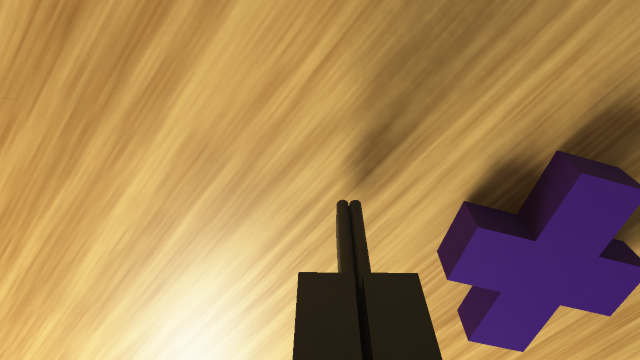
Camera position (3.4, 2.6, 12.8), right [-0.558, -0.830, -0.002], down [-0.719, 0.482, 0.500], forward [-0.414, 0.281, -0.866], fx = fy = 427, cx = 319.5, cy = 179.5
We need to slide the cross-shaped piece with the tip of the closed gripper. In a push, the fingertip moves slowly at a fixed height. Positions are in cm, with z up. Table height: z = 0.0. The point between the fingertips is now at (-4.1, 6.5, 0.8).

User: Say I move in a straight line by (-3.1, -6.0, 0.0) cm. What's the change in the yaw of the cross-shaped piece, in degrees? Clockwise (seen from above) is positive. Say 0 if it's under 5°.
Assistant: 30

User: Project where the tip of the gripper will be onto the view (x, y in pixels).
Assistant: (549, 197)

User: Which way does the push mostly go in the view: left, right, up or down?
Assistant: right

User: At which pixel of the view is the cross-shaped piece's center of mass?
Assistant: (538, 259)

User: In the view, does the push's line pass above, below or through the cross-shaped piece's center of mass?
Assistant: Above it
